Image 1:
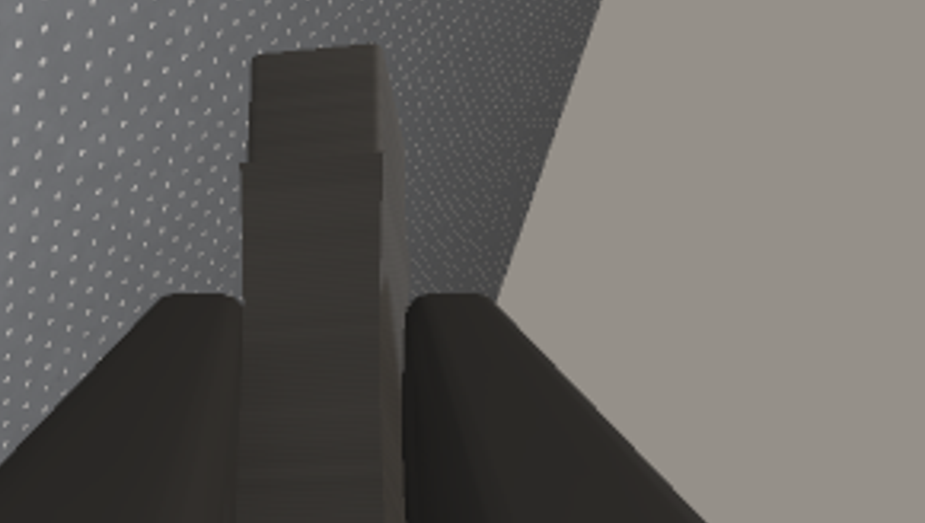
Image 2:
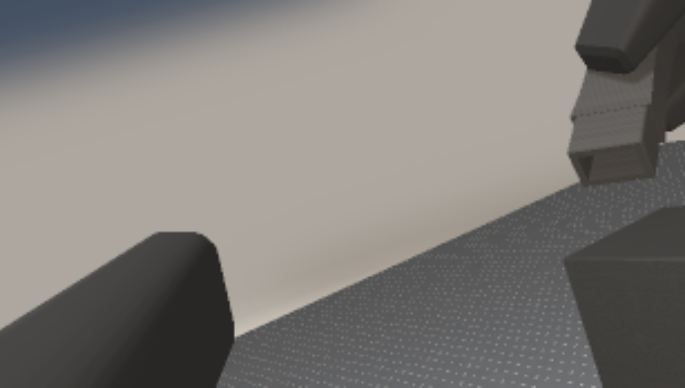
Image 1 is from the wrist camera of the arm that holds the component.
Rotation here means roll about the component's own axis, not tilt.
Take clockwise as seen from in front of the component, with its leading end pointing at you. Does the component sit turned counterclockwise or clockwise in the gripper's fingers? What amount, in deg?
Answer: clockwise, 9.7°
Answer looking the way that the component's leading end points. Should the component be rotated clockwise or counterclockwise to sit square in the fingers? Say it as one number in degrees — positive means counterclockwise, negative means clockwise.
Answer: -9.7
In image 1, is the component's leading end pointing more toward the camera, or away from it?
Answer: away
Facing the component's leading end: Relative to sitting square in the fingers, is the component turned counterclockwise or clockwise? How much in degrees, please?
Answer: clockwise, 9.7°
